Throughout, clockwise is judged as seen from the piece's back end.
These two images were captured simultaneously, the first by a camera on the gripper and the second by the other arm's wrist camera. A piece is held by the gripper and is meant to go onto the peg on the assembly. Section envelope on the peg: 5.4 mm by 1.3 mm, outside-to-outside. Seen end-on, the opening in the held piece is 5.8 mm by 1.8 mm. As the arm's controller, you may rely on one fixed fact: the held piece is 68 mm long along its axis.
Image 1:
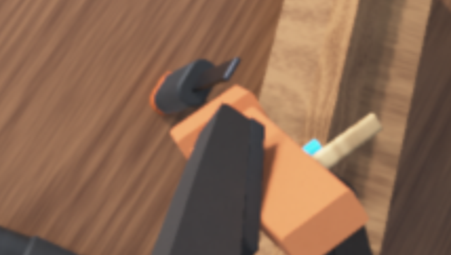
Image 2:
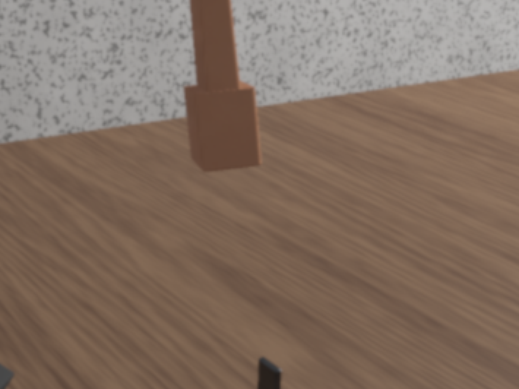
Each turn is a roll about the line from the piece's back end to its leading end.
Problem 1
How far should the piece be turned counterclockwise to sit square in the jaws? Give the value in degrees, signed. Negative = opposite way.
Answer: 23

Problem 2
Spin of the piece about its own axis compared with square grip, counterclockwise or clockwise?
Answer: clockwise

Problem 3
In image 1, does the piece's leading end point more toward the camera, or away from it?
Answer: away
